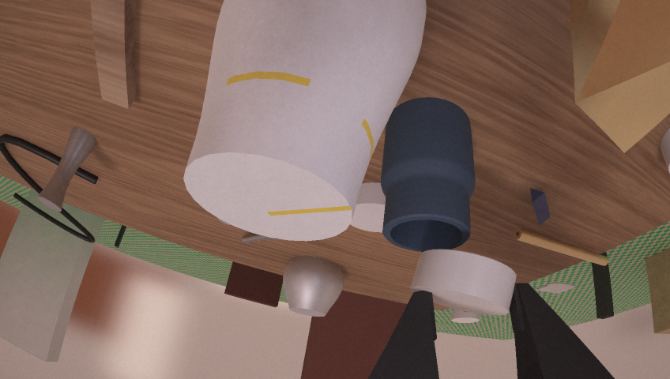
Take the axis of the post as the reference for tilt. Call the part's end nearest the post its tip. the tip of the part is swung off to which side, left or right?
right
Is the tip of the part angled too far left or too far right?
Too far right
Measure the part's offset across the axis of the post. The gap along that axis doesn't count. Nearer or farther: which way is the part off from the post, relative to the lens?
Farther
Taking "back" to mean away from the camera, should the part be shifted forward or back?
forward
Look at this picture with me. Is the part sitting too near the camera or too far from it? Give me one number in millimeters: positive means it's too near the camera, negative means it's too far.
-6.7 mm
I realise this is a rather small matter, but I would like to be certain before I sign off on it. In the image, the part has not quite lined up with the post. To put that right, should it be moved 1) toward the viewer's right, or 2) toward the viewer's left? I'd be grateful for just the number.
2
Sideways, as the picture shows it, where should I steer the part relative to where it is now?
Further left
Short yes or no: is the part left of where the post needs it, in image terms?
No
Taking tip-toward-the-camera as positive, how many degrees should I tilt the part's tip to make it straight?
-5 degrees
